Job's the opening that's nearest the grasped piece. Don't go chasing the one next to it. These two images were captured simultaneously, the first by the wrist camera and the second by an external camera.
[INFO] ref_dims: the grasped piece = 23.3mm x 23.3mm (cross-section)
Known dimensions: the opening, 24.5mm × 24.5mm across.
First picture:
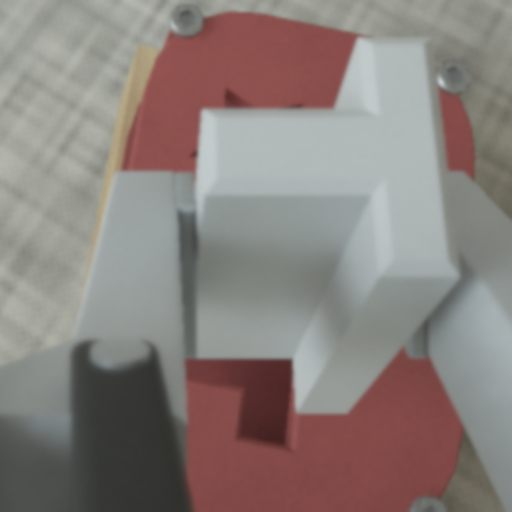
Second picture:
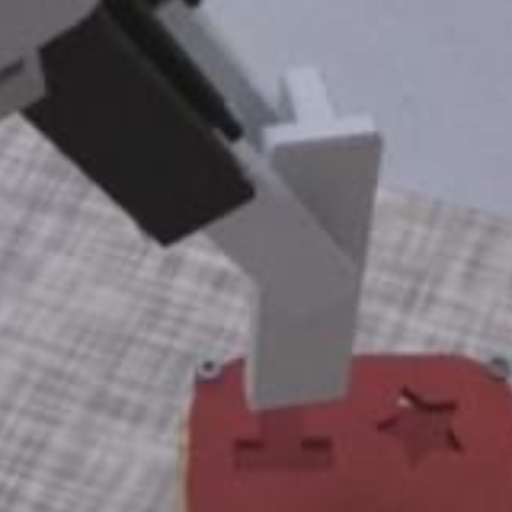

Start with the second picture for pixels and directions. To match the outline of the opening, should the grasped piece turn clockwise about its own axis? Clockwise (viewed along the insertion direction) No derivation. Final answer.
Yes

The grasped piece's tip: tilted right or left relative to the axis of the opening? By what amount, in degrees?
1 deg right

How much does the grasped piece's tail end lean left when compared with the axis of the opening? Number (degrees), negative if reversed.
1

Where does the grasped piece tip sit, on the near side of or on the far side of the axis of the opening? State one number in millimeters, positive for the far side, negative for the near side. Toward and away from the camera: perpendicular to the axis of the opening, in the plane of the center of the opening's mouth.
-0.3

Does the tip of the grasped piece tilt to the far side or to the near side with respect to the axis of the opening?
Near side

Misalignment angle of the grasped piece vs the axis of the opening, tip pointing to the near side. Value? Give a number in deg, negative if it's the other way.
7
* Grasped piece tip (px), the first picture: [263, 330]
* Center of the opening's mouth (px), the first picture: [229, 353]
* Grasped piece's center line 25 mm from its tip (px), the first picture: [275, 293]
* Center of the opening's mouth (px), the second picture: [282, 427]
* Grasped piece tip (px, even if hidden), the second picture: [287, 369]
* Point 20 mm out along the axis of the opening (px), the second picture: [288, 388]
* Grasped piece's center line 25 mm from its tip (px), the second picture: [293, 302]
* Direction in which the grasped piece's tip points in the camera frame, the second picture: [-0.05, 0.62, 0.79]
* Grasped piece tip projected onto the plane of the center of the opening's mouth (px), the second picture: [279, 428]
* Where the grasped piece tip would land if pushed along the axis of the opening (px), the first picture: [229, 360]

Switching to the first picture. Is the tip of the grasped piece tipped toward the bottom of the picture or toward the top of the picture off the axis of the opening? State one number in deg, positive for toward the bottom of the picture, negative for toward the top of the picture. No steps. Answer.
1
